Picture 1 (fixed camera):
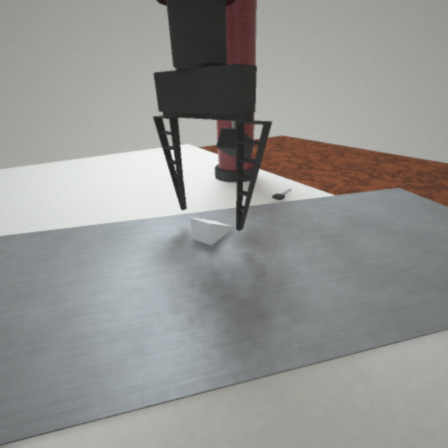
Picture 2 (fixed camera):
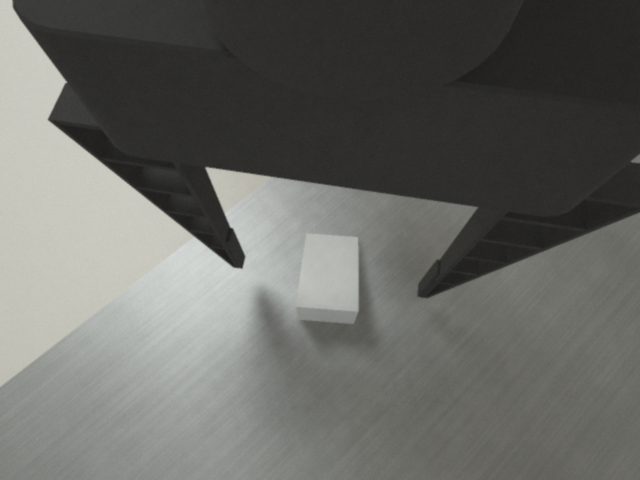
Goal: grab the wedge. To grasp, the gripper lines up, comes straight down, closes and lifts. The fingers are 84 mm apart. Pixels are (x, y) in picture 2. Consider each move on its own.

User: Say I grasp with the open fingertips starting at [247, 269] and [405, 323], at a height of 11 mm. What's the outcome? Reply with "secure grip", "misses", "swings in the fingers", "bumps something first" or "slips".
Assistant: secure grip

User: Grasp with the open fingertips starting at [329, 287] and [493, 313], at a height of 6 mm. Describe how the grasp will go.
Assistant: A finger hits the wedge on the way in.

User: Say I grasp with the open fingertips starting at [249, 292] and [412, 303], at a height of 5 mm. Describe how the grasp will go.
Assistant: It's held firmly, and lifts cleanly.

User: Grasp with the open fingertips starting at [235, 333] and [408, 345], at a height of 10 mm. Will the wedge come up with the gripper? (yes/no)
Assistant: no

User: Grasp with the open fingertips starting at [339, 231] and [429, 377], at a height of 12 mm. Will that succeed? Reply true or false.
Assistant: false

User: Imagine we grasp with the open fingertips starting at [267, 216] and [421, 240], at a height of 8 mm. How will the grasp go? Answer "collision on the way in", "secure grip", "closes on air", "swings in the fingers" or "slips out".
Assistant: closes on air

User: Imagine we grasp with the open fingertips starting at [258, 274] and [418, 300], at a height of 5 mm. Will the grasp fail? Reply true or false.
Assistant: false

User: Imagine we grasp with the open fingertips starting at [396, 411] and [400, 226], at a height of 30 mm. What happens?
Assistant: The fingers miss it, and close on air.
